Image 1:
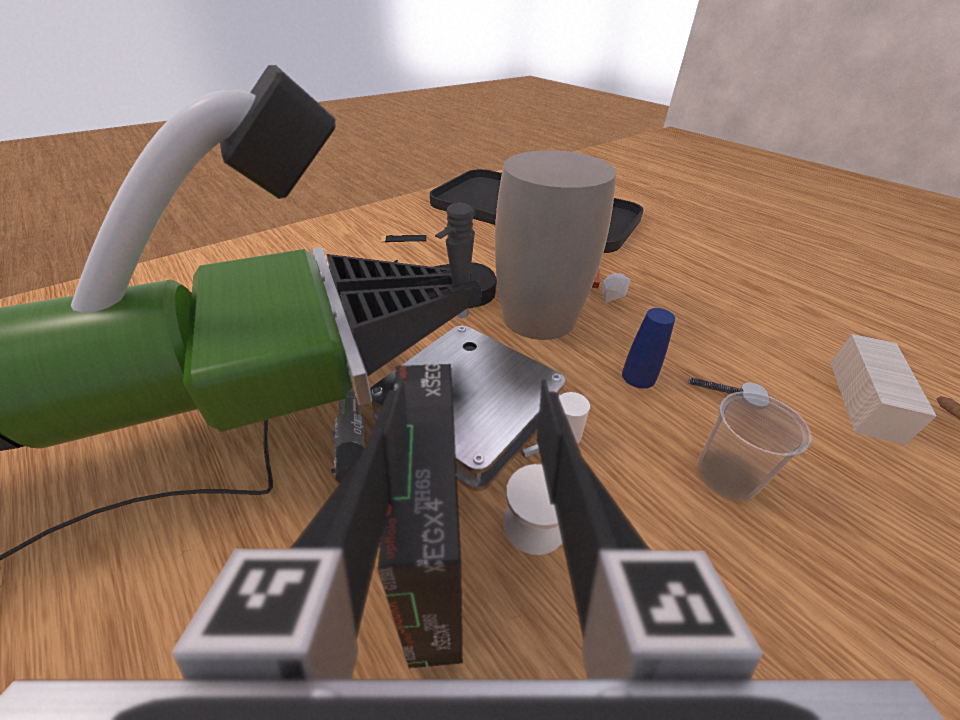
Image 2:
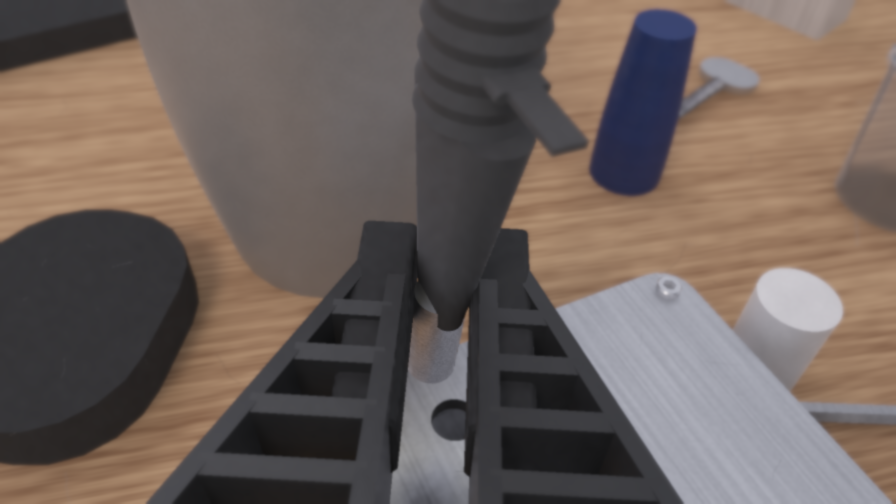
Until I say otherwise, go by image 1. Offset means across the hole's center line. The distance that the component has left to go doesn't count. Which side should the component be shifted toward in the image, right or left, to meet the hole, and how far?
Right, 4.7 mm

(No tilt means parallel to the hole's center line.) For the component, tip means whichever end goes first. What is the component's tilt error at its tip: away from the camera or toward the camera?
The tip is off by 5° away from the camera.

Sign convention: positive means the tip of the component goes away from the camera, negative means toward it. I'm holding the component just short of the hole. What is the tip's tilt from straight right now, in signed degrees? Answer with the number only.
5

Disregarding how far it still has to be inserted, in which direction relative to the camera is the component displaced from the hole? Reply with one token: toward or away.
away

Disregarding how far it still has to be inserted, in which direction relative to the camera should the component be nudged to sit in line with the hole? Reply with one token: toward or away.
toward
